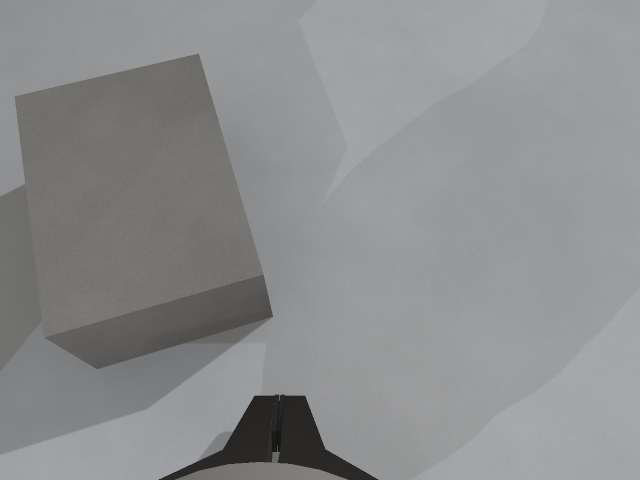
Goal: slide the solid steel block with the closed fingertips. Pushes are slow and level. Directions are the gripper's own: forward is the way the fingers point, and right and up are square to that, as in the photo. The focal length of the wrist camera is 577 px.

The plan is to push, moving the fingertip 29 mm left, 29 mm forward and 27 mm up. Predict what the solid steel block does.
It slides along with almost no turn.

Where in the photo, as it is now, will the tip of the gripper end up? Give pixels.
[191, 277]
